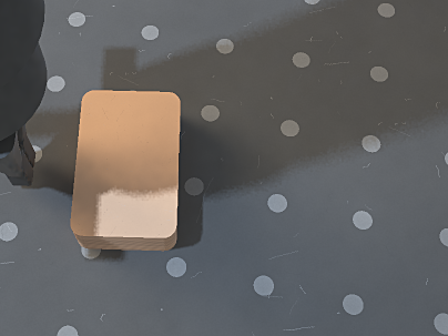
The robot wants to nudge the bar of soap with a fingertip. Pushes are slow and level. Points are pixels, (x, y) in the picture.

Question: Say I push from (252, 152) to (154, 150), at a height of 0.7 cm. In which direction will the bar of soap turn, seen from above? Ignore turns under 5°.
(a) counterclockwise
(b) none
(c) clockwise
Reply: a
